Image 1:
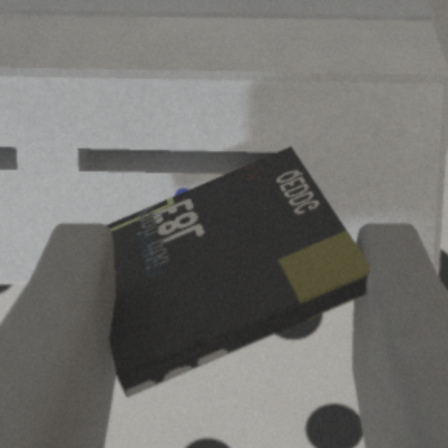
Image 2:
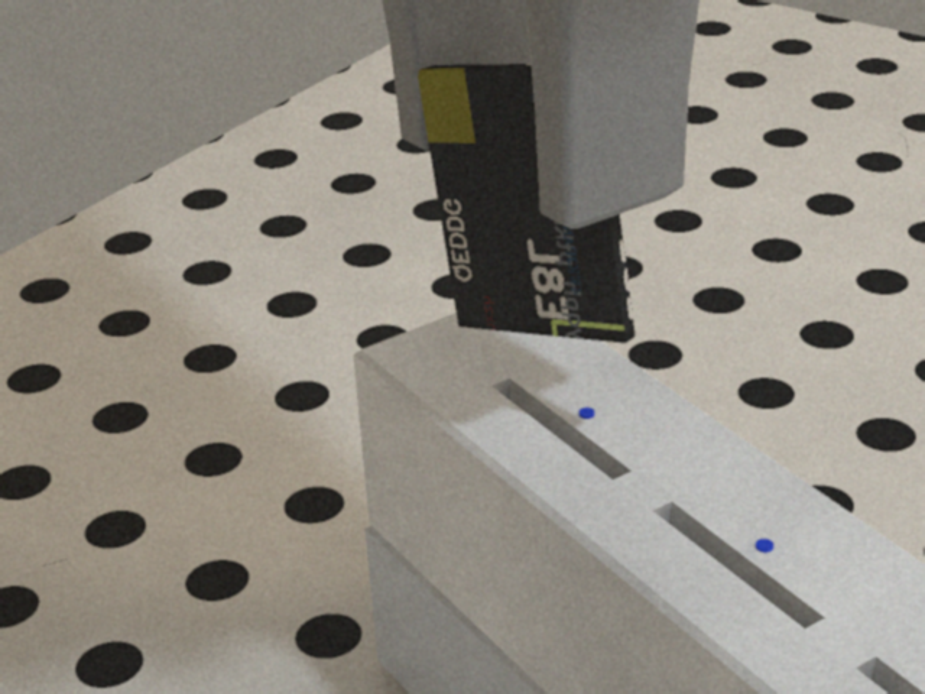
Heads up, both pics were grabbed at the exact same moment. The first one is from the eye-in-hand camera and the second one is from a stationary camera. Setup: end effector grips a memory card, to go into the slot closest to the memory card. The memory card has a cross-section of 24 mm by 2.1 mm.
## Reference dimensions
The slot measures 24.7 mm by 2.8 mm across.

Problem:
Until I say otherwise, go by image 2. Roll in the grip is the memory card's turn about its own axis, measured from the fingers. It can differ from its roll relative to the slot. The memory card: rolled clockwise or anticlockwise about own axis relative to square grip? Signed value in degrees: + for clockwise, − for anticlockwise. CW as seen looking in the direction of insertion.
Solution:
-21

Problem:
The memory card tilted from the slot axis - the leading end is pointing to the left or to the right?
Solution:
Right

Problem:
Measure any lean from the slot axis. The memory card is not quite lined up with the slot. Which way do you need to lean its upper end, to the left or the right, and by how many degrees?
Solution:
To the right, 6°

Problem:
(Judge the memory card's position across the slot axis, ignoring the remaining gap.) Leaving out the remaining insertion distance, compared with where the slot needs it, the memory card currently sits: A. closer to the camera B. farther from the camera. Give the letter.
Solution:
B

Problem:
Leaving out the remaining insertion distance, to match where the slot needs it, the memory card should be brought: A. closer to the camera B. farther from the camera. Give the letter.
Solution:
A

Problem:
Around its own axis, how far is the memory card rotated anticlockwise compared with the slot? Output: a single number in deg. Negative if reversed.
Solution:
21

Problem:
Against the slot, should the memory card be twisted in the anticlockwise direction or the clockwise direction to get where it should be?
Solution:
clockwise

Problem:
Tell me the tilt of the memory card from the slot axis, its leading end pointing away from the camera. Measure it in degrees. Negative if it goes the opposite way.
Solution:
-13

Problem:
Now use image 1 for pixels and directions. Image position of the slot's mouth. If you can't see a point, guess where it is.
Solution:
(182, 161)

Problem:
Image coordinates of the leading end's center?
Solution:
(192, 197)

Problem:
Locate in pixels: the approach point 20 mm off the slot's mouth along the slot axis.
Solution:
(164, 223)

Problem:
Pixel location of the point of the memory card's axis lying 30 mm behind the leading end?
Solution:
(245, 324)

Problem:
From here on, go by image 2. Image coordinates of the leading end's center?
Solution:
(544, 332)

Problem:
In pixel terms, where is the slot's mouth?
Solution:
(558, 426)

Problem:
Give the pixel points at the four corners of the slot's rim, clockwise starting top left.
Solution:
(491, 385), (509, 378), (632, 471), (612, 480)

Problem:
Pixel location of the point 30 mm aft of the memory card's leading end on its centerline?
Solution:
(507, 83)

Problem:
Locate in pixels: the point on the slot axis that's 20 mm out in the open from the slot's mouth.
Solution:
(555, 284)

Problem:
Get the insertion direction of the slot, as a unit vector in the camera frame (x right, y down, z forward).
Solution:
[0.05, 0.85, 0.53]

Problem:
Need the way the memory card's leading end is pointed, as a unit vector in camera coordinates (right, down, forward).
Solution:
[0.15, 0.93, 0.32]

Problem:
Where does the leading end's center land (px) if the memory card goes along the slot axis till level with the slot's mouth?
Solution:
(546, 419)

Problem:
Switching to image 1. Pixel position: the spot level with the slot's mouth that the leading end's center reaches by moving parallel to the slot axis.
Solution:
(201, 160)

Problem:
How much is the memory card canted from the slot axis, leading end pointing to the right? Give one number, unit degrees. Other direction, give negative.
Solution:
-14

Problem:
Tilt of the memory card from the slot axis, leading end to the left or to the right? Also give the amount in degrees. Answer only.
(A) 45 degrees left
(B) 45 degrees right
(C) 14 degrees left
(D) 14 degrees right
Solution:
C
